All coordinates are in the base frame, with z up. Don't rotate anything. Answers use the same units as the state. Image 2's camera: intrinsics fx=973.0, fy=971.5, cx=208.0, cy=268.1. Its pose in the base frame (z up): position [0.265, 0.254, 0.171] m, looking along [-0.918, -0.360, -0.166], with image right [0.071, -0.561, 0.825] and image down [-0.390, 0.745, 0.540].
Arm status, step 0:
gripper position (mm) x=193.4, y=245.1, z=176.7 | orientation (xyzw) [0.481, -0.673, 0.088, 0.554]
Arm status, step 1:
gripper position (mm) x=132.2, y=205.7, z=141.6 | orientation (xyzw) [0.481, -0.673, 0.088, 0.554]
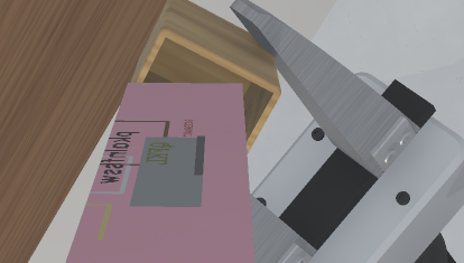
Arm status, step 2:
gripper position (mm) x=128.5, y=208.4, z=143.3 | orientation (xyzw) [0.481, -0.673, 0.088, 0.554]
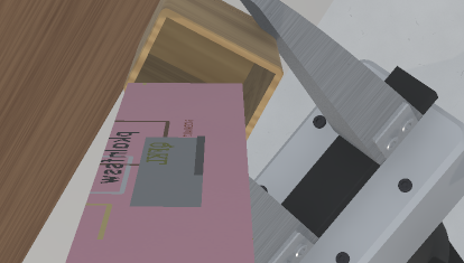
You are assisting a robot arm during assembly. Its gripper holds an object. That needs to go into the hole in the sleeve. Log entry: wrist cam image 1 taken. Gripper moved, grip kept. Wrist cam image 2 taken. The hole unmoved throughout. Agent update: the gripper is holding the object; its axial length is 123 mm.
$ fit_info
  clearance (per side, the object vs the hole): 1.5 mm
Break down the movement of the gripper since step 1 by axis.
x=-3.7, y=2.7, z=1.7
